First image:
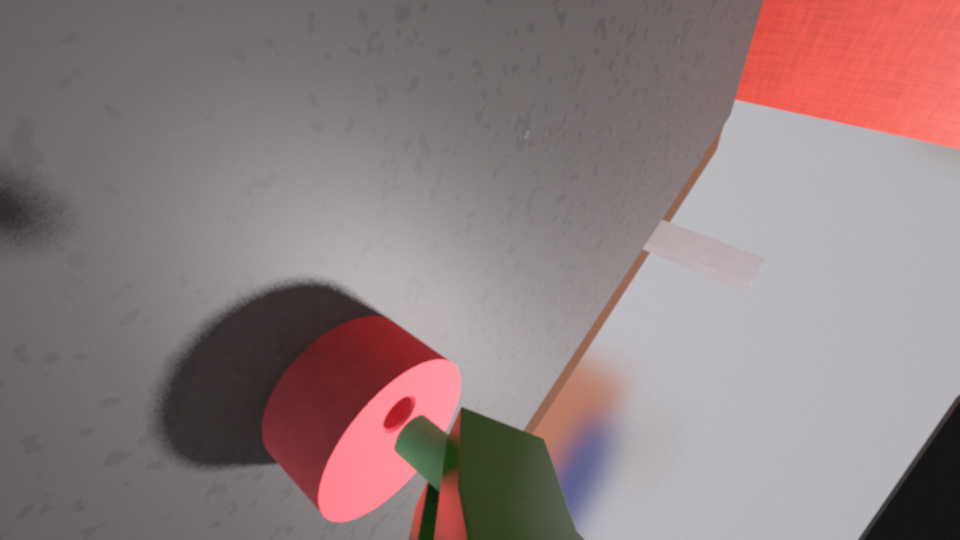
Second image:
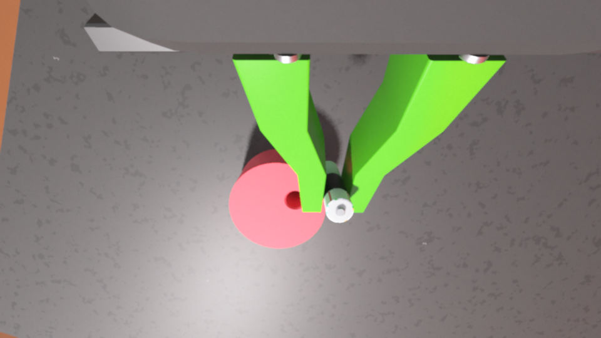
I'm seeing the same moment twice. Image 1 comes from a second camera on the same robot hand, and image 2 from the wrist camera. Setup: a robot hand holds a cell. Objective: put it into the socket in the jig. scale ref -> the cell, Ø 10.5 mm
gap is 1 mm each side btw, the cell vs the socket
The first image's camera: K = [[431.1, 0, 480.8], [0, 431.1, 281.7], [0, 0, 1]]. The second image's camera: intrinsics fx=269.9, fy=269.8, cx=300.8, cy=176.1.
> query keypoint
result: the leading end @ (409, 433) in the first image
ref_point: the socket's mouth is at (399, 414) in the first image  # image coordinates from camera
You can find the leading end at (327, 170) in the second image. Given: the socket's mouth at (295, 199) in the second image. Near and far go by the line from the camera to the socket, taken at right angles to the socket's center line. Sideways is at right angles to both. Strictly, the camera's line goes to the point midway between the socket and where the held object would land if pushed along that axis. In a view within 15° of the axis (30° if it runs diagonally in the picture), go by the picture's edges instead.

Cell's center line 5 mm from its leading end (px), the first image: (424, 445)
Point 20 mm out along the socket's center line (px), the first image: (443, 451)
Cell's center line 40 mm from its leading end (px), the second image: (338, 205)
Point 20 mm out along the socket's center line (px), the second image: (294, 215)
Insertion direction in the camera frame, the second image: [0.00, -0.38, 0.93]
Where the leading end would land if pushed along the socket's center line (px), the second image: (324, 156)
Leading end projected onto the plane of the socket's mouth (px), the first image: (349, 380)
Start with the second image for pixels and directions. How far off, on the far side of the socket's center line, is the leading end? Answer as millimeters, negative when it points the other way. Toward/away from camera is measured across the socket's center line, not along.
-28
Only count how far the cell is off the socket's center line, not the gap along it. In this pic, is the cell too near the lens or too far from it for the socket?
Too near
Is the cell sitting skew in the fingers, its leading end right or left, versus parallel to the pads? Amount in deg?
Left, 1°
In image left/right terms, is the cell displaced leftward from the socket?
No
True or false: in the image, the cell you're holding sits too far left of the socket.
False
